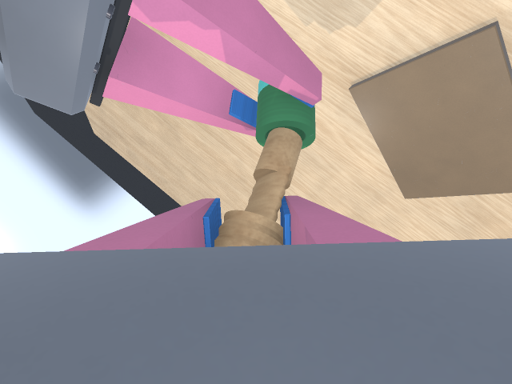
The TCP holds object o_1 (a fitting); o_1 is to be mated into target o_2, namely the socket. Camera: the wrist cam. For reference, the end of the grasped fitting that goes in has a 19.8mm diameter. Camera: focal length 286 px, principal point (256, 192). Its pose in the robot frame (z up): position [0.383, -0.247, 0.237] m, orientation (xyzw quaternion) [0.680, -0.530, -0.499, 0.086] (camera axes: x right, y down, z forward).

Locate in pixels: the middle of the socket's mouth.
(285, 137)
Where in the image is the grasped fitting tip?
(285, 139)
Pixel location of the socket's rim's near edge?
(285, 126)
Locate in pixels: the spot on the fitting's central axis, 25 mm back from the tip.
(272, 175)
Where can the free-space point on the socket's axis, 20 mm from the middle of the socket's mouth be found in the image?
(284, 169)
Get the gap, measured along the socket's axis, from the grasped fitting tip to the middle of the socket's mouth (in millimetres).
3
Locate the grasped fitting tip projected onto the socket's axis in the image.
(285, 142)
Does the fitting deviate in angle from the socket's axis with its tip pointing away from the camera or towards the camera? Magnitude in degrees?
9° away
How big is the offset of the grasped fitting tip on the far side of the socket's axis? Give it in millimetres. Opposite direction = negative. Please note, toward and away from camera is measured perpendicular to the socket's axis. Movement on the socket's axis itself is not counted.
-3
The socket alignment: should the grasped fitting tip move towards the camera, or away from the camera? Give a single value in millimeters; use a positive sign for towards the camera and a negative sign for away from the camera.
-3
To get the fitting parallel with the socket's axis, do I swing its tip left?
Yes
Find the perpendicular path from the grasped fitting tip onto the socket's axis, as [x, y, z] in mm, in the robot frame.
[-2.8, 0.6, -0.8]
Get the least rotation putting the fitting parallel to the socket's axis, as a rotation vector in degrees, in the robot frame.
[14, -10, -1]
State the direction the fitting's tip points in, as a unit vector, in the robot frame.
[0.17, 0.29, -0.94]
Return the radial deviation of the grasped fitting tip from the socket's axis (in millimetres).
3
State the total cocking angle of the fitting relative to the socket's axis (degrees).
17
